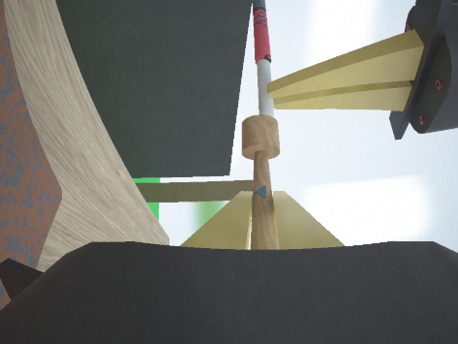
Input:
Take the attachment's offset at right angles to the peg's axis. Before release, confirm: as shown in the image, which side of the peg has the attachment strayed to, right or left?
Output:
Left

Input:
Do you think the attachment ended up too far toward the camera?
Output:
Yes

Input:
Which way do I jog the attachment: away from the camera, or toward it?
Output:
away
